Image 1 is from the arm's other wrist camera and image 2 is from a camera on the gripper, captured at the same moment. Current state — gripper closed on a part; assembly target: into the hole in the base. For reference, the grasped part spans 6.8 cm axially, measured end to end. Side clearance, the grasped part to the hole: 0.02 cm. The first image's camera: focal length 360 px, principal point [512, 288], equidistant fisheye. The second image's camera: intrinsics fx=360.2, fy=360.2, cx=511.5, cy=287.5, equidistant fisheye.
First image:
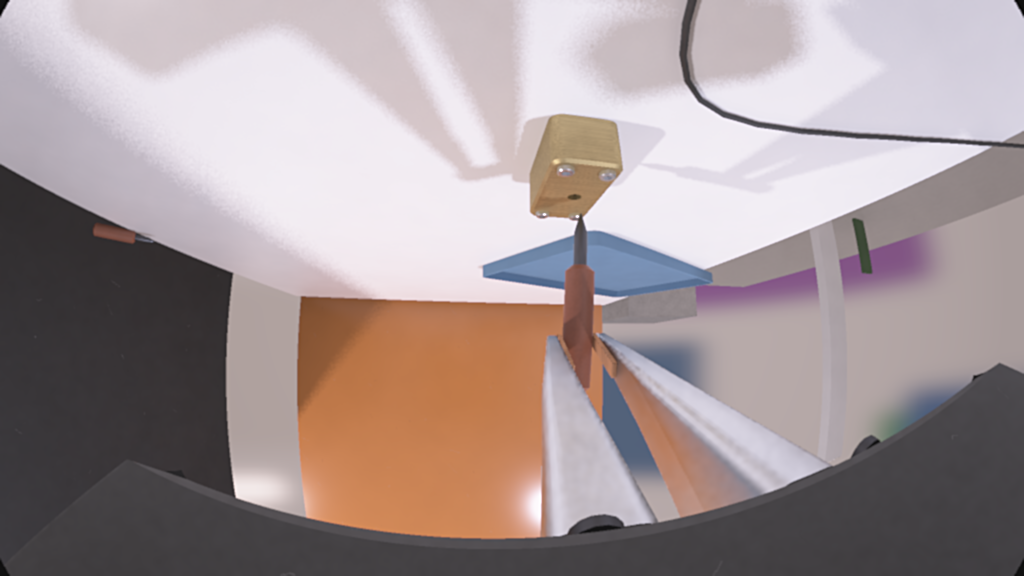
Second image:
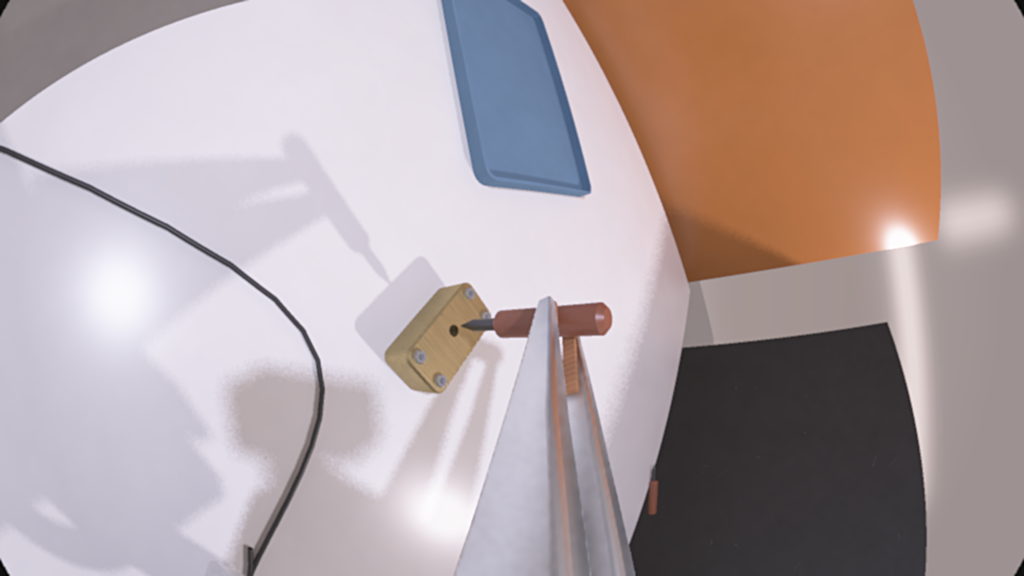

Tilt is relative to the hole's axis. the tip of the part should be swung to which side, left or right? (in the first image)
left

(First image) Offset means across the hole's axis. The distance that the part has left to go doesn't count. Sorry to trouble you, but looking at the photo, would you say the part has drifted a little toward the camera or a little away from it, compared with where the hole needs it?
away

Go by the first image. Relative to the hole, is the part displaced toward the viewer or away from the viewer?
Away from the viewer

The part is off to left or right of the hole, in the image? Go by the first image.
Right
